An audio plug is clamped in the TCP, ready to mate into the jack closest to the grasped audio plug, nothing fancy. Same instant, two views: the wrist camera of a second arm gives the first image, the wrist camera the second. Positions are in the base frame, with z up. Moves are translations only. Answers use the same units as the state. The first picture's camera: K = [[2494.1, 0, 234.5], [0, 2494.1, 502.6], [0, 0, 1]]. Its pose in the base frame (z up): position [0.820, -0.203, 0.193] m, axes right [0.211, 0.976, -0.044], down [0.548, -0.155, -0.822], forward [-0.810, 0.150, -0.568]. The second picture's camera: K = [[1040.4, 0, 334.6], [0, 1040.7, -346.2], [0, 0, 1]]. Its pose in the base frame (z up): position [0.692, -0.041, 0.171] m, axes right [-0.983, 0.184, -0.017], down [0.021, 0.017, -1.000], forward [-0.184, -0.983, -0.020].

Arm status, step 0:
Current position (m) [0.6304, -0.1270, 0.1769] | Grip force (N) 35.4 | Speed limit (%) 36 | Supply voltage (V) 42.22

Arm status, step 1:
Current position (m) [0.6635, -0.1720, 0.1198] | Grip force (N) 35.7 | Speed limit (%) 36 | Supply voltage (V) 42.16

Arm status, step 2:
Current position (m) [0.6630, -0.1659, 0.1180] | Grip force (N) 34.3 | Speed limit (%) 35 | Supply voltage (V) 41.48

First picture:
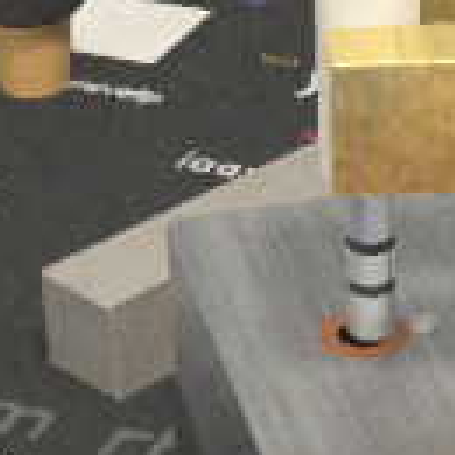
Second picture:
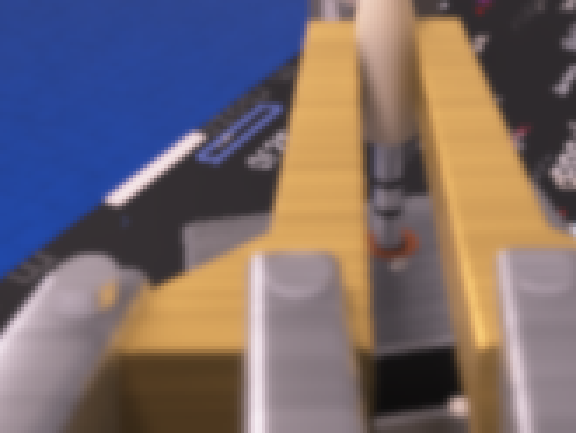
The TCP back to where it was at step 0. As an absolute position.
[0.6304, -0.1270, 0.1769]
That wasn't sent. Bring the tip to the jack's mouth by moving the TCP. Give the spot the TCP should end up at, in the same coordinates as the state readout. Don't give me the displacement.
[0.6626, -0.1665, 0.1179]
